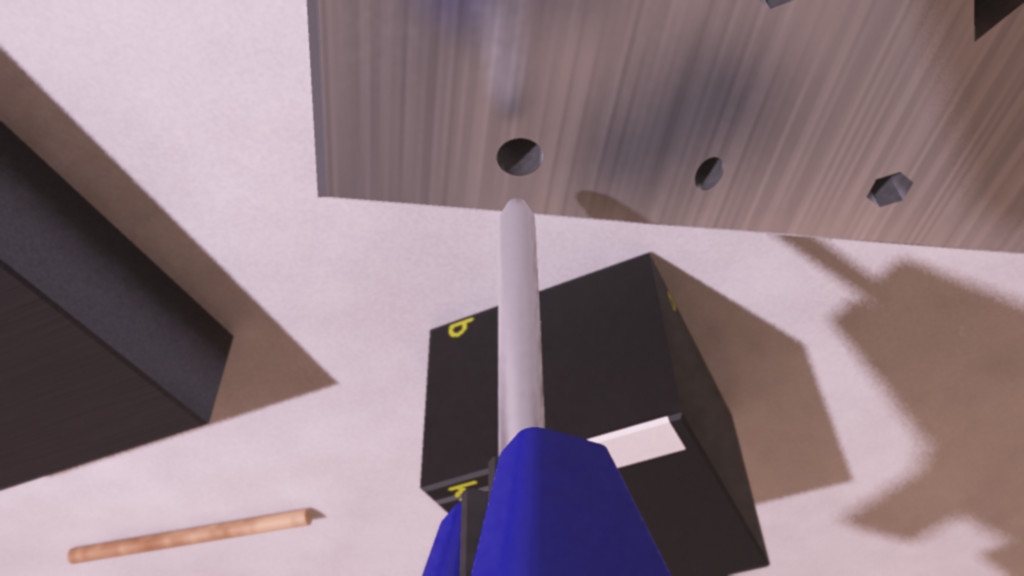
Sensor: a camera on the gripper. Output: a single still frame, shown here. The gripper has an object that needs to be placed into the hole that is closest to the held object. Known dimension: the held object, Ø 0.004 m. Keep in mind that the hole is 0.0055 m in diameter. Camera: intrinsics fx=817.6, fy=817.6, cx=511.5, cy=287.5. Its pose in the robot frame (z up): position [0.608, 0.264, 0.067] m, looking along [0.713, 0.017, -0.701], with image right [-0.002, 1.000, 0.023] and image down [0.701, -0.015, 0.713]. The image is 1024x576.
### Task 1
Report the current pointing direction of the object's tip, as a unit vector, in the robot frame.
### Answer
[-0.03, 0.01, -1.00]

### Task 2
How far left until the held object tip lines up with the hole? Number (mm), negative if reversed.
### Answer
-0.6

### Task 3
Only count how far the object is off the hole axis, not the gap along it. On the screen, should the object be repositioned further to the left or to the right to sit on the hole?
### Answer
It should be repositioned further to the right.

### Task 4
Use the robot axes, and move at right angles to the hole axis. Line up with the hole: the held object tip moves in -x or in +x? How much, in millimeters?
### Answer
+x, 0.3 mm

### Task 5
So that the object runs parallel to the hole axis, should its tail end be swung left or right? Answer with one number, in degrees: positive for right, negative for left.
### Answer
1

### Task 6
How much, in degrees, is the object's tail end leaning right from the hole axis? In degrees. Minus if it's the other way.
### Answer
-1

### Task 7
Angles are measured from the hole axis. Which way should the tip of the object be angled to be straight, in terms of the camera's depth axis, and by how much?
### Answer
Away from the camera, 2°

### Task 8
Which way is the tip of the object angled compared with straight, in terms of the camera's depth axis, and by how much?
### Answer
Toward the camera, 2°

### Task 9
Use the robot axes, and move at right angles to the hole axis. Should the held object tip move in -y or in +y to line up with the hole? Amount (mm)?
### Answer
+y, 0.6 mm

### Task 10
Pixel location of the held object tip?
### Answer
[516, 205]

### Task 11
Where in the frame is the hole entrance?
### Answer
[519, 157]

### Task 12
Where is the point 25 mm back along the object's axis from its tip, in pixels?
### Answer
[521, 391]

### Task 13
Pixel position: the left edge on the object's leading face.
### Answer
[506, 205]

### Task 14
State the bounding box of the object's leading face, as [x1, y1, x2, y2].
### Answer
[506, 198, 526, 212]

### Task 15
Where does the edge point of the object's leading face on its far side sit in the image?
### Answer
[516, 212]

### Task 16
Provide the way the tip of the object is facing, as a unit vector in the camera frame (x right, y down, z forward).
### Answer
[-0.01, -0.74, 0.68]

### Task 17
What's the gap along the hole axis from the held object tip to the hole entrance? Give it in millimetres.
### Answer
9.2 mm

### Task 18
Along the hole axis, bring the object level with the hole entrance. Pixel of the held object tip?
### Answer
[514, 155]

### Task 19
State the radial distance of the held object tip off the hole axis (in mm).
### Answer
0.7 mm

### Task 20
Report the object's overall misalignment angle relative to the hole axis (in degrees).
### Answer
2 degrees
